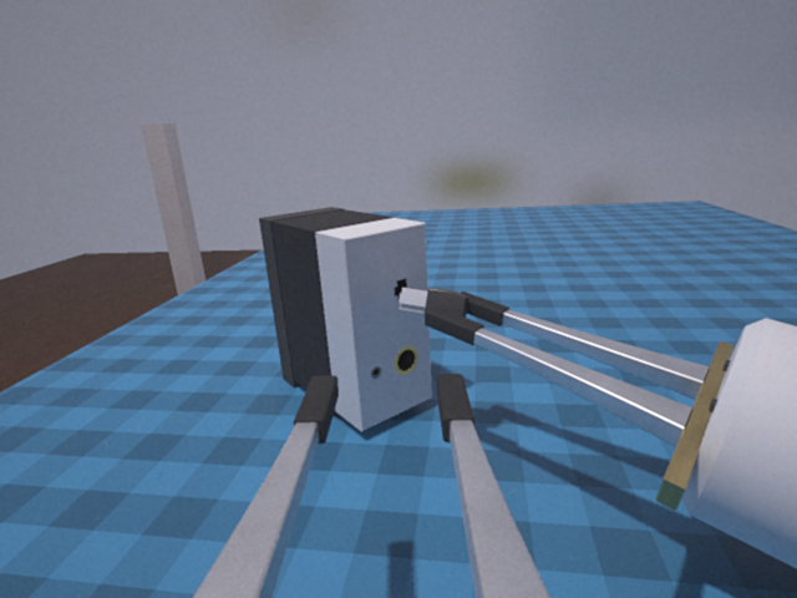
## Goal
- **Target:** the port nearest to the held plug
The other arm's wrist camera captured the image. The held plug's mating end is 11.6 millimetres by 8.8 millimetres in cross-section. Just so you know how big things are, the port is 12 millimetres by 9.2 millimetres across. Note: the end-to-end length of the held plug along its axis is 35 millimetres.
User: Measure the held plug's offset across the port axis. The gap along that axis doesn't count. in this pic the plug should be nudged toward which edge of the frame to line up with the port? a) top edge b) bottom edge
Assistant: a
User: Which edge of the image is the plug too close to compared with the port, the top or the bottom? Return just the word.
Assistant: bottom
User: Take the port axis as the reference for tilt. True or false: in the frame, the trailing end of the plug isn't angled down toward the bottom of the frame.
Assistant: True
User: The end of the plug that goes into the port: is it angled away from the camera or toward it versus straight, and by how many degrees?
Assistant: Toward the camera, 28.7°
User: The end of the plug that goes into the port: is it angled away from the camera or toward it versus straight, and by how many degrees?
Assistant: Toward the camera, 28.7°
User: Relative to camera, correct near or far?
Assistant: Far
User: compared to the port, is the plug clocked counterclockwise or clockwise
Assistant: clockwise
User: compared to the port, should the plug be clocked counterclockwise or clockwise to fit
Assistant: counterclockwise
